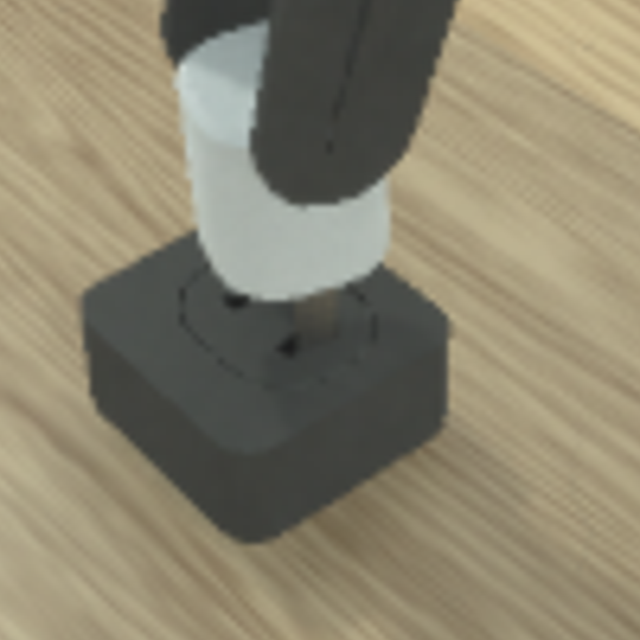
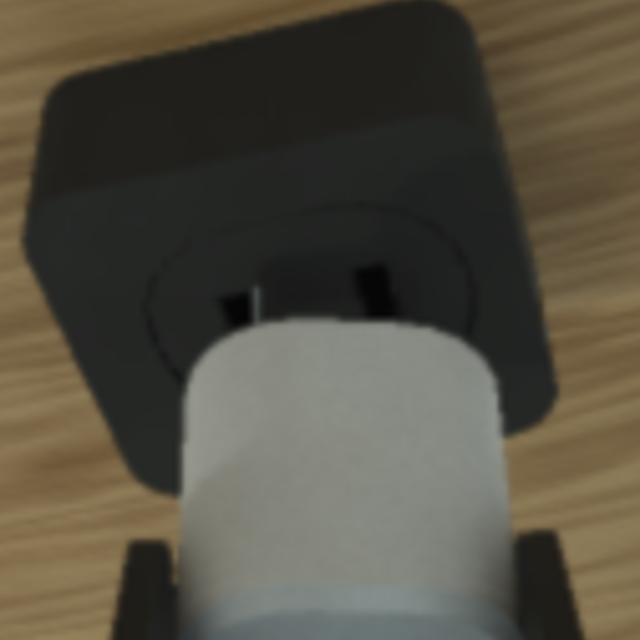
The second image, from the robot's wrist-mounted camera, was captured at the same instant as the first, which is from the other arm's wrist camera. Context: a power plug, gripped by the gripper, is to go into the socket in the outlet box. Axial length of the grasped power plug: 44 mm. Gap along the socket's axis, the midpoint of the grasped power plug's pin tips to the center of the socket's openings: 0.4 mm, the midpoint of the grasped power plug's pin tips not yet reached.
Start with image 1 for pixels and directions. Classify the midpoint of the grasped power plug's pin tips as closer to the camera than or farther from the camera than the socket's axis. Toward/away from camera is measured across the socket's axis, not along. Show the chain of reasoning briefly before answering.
Image 1: tip at (301, 316), socket at (275, 315)
Image 2: tip at (335, 289), socket at (311, 312)
Let g be the gap along the axis, d the offset away from image 1's camera, and s the offset to the right in image 1
s ≈ 3.8 mm
In image 1 it looks -0.3 mm out along the axis: 0.72 g + 0.69 d - 0.01 s = -0.3
In image 2 it looks -2.0 mm out along the axis: 0.68 g - 0.3 d - 0.67 s = -2.0
Solving: g = 0.4 mm, d = -0.8 mm
Final answer: closer

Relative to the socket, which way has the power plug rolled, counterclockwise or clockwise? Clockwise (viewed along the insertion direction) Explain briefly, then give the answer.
Across its tip, its midline runs from (281, 322) to (321, 309)
Matched to the socket, that would run from (284, 326) to (317, 305)
So it's rolled about 19° clockwise
Final answer: clockwise

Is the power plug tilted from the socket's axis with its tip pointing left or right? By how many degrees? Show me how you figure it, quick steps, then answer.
Tip at (301, 316)
20 mm back along its center line: (291, 213)
If it were straight, that would be at (298, 212)
The difference has a component of 7.2 px left
At about 7.15 px/mm, that's 7.2 / 7.15 = 1.0 mm
Its tail end leans asin(1.0 / 20) = 3° that way, so its tip points right
Final answer: 3° right
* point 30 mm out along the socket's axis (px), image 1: (269, 156)
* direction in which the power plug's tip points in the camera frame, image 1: [0.09, 0.74, 0.67]
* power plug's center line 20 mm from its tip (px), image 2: (340, 454)
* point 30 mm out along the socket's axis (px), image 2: (321, 558)
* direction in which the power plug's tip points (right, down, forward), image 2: [-0.04, -0.53, 0.85]
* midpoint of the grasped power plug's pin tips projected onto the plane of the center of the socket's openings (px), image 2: (335, 287)
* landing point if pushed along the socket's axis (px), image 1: (301, 318)

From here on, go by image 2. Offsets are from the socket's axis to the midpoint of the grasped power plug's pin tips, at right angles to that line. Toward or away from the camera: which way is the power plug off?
Toward the camera

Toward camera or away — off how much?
3.1 mm toward the camera.

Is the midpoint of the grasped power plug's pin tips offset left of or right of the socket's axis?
right

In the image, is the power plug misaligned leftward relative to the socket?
No
